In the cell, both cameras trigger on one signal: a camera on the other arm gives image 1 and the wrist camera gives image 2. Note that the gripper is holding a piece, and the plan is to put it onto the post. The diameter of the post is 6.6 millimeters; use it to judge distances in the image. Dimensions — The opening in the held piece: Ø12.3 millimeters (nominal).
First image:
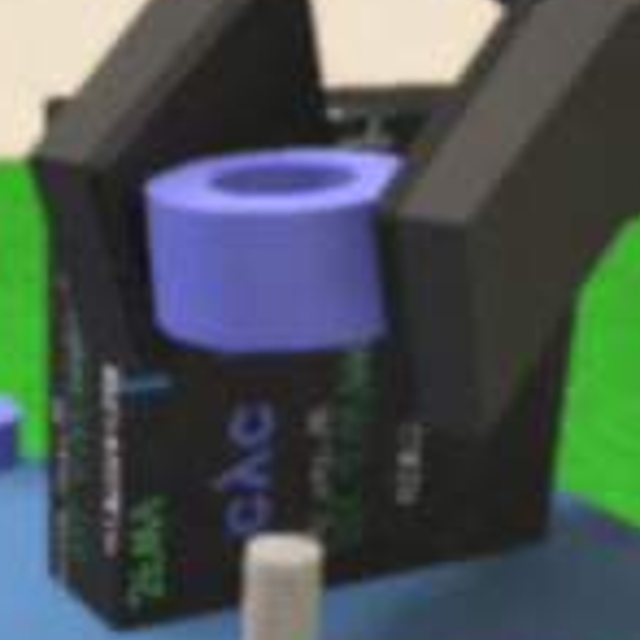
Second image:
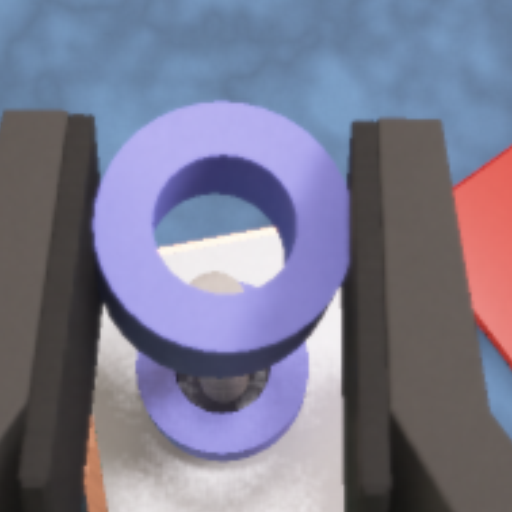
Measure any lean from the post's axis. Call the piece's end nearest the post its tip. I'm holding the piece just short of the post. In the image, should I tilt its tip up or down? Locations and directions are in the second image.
Up

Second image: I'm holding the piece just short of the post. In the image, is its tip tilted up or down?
Down

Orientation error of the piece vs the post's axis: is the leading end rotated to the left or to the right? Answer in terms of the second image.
Left

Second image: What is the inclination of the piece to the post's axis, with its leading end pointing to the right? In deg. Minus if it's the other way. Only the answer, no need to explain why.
-5
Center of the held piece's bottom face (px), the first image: (290, 311)
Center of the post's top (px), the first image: (284, 549)
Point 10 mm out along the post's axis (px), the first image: (290, 441)
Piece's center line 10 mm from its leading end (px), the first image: (284, 190)
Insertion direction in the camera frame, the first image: [-0.06, 0.90, 0.44]
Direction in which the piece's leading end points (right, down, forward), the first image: [0.05, 0.89, 0.45]
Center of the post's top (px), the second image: (214, 302)
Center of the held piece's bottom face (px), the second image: (216, 258)
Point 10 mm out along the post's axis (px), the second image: (211, 283)
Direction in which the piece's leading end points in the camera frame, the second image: [-0.11, 0.36, 0.93]
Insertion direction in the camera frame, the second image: [-0.02, 0.31, 0.95]
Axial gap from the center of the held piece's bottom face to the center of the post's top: 21.3 mm
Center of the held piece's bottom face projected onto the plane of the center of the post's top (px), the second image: (221, 302)
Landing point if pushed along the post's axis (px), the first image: (277, 547)

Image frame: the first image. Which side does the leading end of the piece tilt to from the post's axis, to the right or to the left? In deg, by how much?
Right, 6°
